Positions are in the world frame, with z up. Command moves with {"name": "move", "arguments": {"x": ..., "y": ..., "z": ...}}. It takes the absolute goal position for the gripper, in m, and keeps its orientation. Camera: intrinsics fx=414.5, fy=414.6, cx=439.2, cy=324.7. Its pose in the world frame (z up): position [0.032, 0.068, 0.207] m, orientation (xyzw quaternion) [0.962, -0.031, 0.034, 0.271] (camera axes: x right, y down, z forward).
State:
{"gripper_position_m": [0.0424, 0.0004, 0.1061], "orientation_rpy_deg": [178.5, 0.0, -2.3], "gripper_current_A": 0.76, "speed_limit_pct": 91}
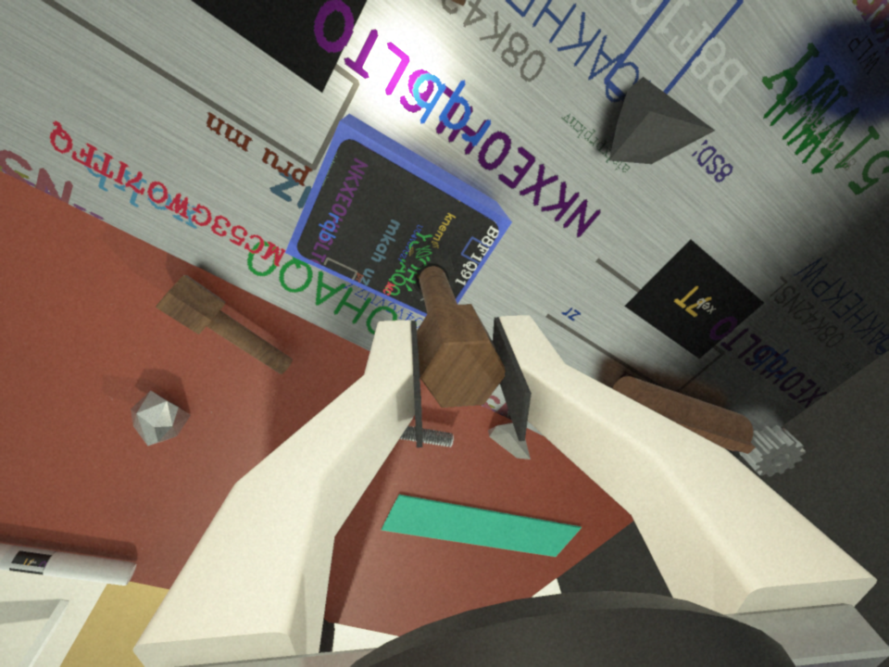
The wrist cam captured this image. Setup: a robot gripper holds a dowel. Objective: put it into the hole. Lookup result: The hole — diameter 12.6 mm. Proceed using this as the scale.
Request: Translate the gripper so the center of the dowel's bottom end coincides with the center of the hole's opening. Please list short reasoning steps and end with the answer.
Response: Now at [0.0424, 0.0004, 0.1061]
Move by [-0.0008, -0.0006, -0.0006]
x: 0.0424 - 0.0008 = 0.0416
y: 0.0004 - 0.0006 = -0.0002
z: 0.1061 - 0.0006 = 0.1055
So: {"name": "move", "arguments": {"x": 0.0416, "y": -0.0002, "z": 0.1055}}
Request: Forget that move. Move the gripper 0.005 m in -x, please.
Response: {"name": "move", "arguments": {"x": 0.0374, "y": 0.0004, "z": 0.1061}}
